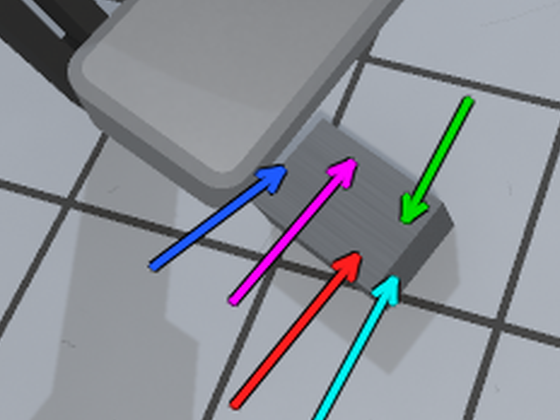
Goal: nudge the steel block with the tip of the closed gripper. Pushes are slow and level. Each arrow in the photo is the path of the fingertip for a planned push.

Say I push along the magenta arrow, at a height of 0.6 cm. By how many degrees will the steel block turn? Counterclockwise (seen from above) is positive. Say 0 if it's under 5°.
-43
